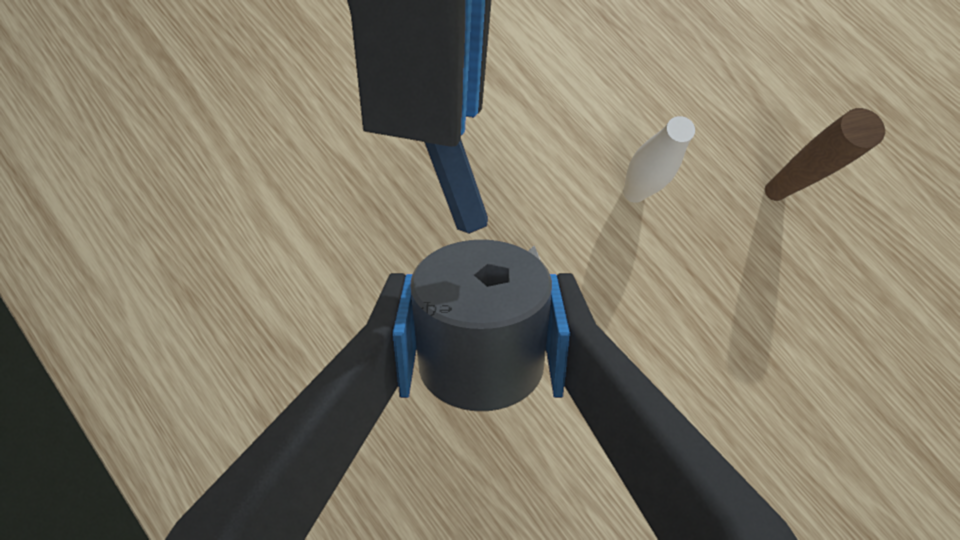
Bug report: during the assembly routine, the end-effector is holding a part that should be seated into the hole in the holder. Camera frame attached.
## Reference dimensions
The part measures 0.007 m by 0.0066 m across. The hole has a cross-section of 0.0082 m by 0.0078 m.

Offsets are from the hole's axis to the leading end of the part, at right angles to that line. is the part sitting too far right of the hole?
no
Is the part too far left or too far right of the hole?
left
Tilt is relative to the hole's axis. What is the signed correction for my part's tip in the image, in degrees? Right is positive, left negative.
-18°
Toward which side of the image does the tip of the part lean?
Right
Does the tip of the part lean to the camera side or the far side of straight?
It leans to the camera side, by 9°.
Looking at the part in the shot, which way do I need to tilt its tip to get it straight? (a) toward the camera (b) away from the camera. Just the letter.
b
